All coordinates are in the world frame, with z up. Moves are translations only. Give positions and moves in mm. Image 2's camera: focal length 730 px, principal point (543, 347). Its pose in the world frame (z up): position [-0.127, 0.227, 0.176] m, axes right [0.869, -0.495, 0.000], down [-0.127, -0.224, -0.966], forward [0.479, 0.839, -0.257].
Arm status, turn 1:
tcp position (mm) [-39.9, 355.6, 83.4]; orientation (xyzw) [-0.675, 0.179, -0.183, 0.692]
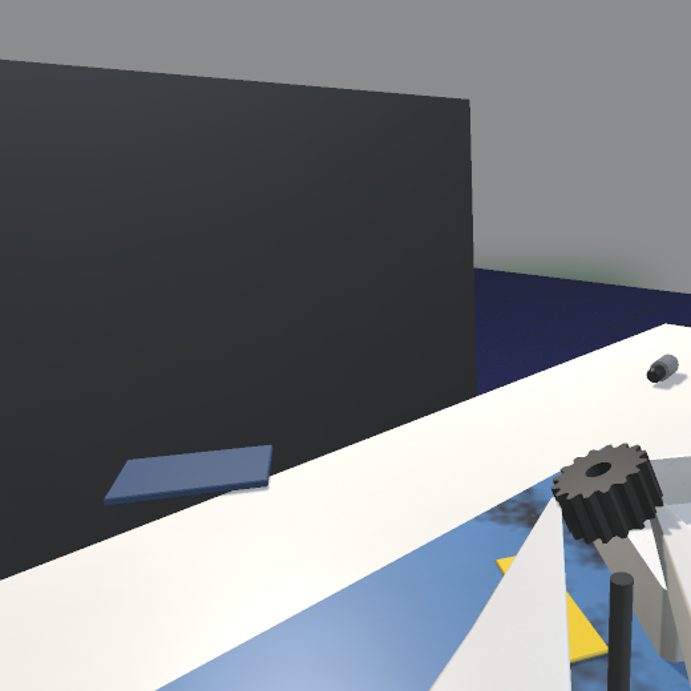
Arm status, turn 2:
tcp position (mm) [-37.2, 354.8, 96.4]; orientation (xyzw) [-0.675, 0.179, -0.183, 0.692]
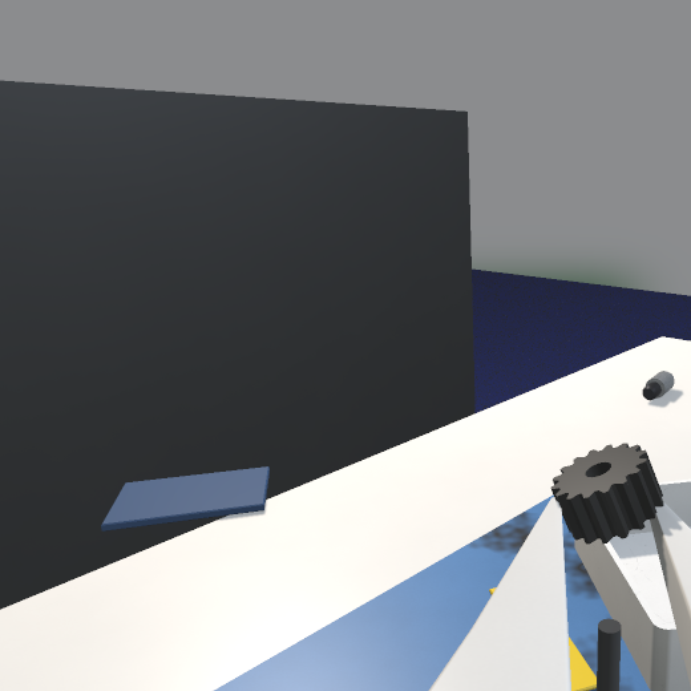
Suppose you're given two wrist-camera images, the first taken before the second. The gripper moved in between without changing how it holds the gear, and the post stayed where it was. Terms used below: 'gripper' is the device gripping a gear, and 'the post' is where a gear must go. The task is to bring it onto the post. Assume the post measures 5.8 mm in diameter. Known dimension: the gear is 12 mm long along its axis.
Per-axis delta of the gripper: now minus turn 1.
[2.7, -0.8, 13.0]
